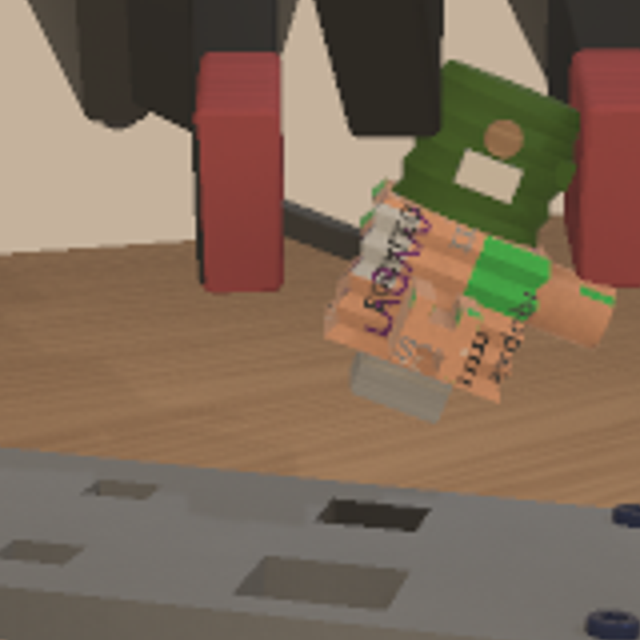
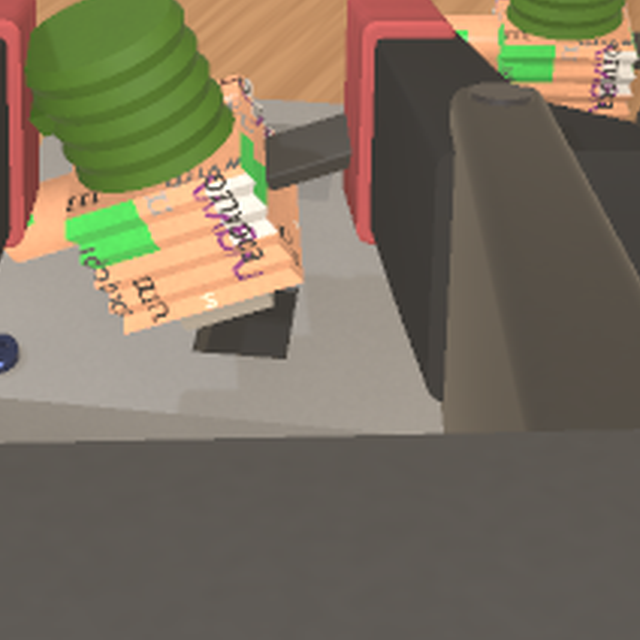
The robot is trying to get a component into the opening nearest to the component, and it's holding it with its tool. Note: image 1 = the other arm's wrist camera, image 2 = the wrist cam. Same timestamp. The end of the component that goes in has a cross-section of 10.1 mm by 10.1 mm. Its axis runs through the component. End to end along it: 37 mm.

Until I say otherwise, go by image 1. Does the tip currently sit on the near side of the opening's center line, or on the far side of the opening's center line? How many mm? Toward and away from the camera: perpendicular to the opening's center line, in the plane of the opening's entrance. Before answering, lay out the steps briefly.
Image 1: tip at (392, 398), opening at (373, 515)
Image 2: tip at (230, 286), opening at (246, 318)
Let g be the gap along the axis, d the offset away from image 1's camera, and s the offset to the right in image 1
s ≈ 1.1 mm
In image 1 it looks 12.8 mm out along the axis: 0.97 g + 0.24 d = 12.8
In image 2 it looks 3.6 mm out along the axis: 0.66 g - 0.75 d + 0.06 s = 3.6
Solving: g = 11.8 mm, d = 5.7 mm
=> 5.7 mm to the far side
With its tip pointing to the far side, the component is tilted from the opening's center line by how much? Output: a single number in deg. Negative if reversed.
2
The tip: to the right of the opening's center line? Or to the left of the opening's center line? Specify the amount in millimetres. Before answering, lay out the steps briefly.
Tip at (392, 398), opening at (373, 515)
Gap along the axis ≈ 11.8 mm
Pushed straight in, it lands at (384, 503)
Its miss has a component of 10.0 px right
Scale that way ≈ 9.22 px/mm
Offset = 10.0 / 9.22 = 1.1 mm
=> 1.1 mm right
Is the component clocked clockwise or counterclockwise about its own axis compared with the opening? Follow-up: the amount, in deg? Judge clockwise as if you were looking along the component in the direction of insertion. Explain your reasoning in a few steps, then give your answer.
Across its tip, its midline runs from (351, 382) to (432, 413)
Matched to the opening, that would run from (351, 381) to (432, 415)
So it's rolled about 11° counterclockwise
=> 11° counterclockwise
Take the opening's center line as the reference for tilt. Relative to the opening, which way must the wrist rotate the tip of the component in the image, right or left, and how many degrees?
Right, 17 degrees
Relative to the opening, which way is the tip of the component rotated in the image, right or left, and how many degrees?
Left, 17 degrees
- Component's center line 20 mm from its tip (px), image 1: (459, 230)
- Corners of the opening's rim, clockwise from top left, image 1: (335, 499), (427, 509), (413, 531), (316, 521)
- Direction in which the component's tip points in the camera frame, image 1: [-0.37, 0.92, 0.11]
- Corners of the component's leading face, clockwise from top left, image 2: (190, 267), (269, 243), (272, 306), (189, 330)
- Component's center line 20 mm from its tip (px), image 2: (160, 154)
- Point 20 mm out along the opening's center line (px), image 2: (236, 196)
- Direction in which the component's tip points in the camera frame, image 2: [0.33, 0.78, 0.54]
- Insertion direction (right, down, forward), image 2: [0.03, 0.81, 0.59]
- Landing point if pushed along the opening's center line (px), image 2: (236, 356)
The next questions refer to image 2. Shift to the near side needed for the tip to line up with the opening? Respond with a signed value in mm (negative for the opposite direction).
-5.4
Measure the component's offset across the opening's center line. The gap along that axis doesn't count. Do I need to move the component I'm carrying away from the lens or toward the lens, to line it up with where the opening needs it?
I need to move it away from the lens.
